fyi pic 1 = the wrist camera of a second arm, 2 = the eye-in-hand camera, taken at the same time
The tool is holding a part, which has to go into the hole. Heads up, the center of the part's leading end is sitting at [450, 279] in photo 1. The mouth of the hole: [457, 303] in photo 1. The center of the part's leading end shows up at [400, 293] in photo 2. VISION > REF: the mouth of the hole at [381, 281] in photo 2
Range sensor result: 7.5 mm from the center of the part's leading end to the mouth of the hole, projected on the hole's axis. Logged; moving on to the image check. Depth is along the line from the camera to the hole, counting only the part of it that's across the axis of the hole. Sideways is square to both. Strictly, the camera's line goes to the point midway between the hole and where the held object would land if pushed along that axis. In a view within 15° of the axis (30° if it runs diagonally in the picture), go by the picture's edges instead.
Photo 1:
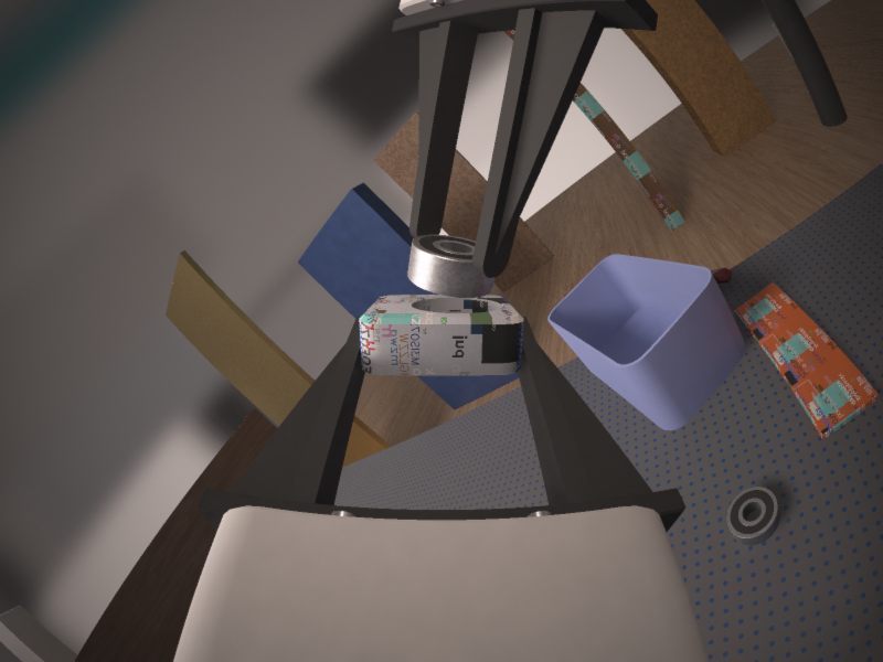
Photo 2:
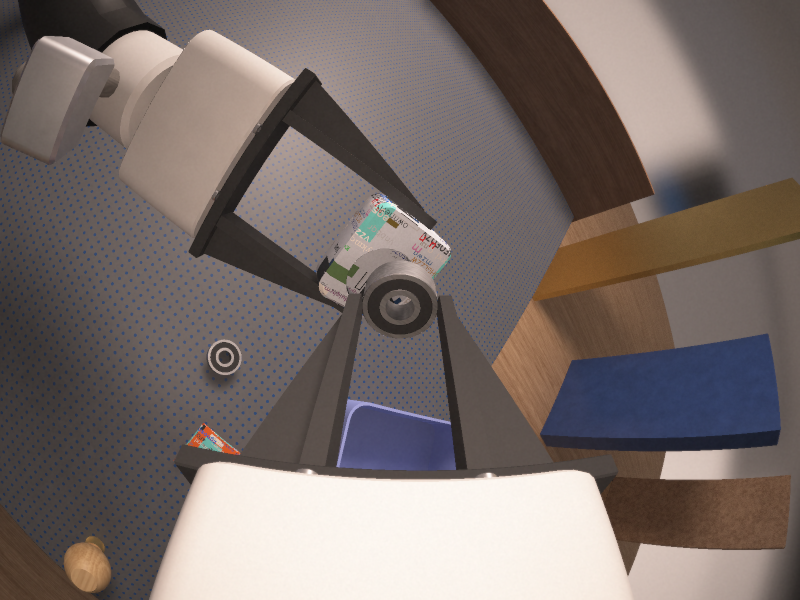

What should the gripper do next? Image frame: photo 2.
Swing the part's tail end 15° to the right and 8° away from the viewer, pivoting on its leading end. Shift the part 4.9 mm to the left and 4.8 mm toward the viewer. Then guide it straight in.
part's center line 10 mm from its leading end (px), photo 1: [455, 253]
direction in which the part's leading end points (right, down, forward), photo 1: [-0.16, 0.87, 0.47]
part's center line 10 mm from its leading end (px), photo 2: [400, 305]
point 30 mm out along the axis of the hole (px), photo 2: [400, 320]
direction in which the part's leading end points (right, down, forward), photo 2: [0.01, -0.50, 0.86]
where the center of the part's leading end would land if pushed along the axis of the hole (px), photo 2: [395, 284]
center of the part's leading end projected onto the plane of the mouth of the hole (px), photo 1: [450, 300]
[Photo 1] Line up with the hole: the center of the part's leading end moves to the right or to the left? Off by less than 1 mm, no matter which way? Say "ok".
right
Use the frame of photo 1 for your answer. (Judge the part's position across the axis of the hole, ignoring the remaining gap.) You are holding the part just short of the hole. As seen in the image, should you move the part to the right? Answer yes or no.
Yes
